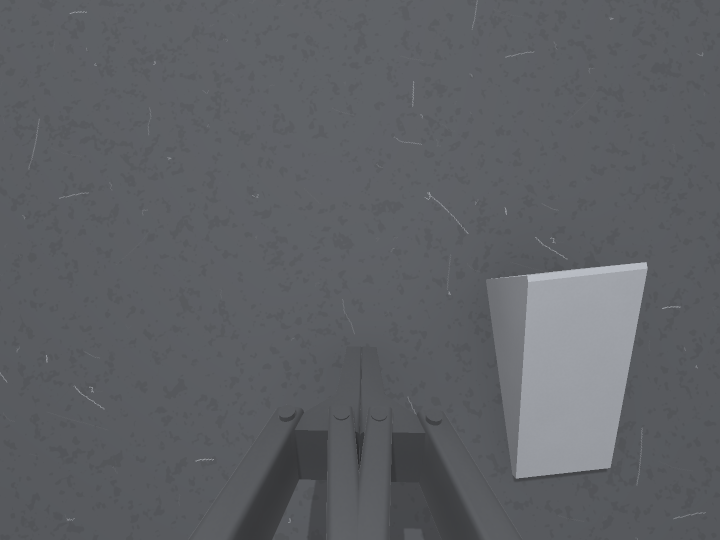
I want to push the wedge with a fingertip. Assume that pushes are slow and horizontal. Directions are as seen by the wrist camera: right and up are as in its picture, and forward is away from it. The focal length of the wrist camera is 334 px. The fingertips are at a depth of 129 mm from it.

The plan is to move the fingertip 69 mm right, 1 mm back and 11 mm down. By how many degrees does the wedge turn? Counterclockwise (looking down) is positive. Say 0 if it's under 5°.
27

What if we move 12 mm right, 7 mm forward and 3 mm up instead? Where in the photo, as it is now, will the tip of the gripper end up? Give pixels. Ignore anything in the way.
[389, 356]
